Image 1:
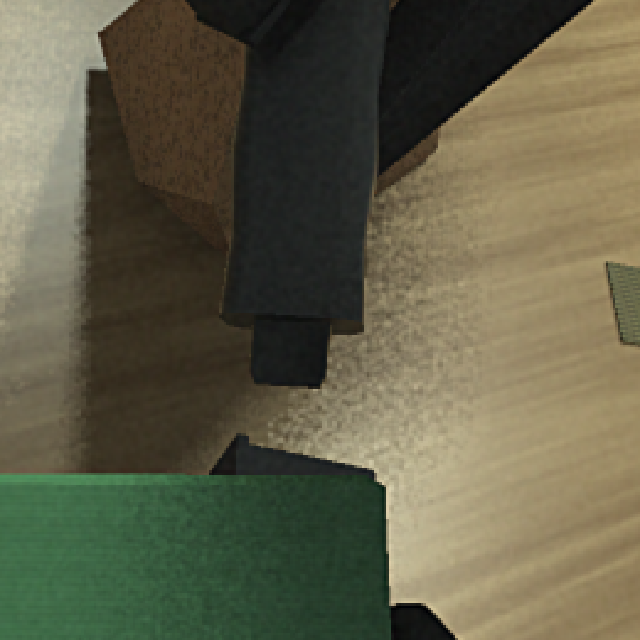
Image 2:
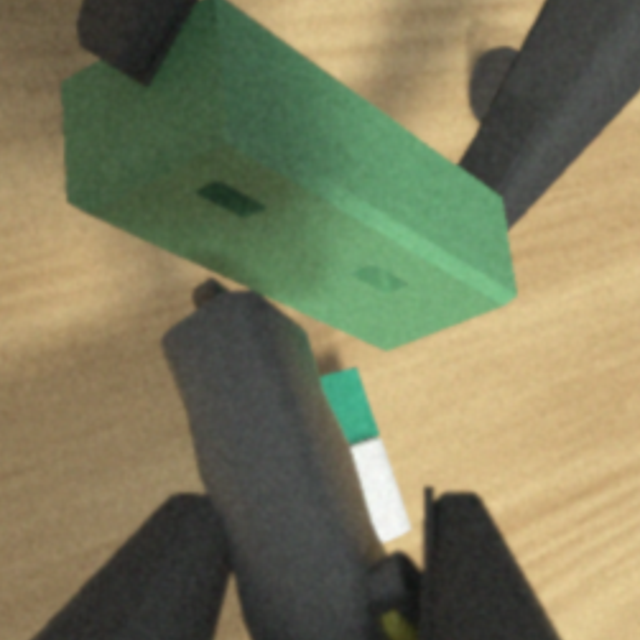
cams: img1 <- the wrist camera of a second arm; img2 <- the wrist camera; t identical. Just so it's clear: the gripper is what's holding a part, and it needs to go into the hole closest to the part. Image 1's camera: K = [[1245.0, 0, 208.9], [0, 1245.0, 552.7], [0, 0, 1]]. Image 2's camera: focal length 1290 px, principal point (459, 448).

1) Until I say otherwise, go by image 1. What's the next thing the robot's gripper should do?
Swing the part's rear end 5° to the left and 17° further from the camera, pivoting on its leading end. Roll it 8° anticlockwise, as seen from its rear end. Move the part 2.0 mm to the left and 1.0 mm nearer to the camera. Then guide it straight in.
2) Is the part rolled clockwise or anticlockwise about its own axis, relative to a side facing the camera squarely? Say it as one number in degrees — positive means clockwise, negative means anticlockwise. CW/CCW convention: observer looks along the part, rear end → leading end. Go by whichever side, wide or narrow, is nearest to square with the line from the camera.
5
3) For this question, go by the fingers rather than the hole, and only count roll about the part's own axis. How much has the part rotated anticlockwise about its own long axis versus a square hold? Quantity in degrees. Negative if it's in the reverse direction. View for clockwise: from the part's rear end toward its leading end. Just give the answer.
28
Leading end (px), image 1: (287, 385)
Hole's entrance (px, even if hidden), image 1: (268, 497)
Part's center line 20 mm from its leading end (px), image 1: (304, 176)
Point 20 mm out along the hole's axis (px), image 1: (265, 301)
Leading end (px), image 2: (220, 297)
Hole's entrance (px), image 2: (231, 199)
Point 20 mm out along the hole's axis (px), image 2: (247, 378)
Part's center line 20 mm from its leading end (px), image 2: (275, 457)
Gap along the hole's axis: 11.5 mm
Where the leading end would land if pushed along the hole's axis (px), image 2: (212, 195)
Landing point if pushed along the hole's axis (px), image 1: (289, 500)
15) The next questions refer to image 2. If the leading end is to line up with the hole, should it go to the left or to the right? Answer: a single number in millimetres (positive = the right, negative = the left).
1.9
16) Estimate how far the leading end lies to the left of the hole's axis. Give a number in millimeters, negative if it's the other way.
1.9
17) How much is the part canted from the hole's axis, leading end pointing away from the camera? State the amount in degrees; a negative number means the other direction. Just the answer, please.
15
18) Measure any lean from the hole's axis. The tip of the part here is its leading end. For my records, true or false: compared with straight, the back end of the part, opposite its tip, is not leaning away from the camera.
True
